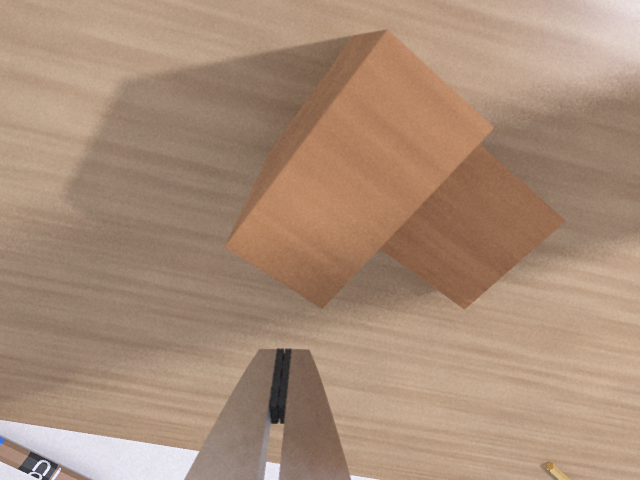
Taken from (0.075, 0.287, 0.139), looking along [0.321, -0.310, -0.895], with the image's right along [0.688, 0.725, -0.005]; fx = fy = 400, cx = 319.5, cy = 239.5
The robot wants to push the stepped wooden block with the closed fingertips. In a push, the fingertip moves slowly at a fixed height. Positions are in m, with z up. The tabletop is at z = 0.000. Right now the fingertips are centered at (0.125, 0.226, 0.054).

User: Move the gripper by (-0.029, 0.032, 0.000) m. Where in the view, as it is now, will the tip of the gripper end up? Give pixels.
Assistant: (289, 213)

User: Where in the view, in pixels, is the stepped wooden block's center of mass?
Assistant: (385, 172)

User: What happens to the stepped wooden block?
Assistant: It slides, and turns clockwise by about 20° (seen from above).
